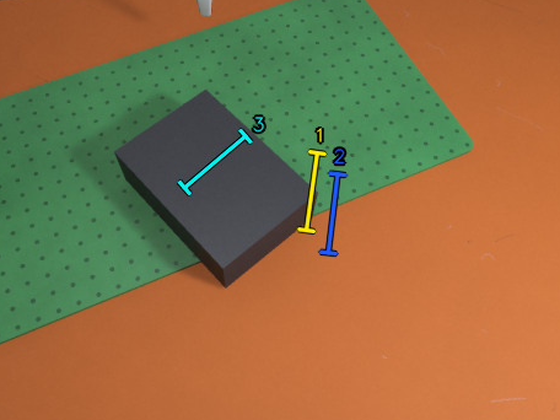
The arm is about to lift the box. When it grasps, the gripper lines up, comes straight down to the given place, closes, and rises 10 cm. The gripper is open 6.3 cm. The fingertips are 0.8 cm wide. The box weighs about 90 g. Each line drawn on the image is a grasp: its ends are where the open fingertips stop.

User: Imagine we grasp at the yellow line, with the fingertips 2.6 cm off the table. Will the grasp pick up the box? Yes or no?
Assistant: No
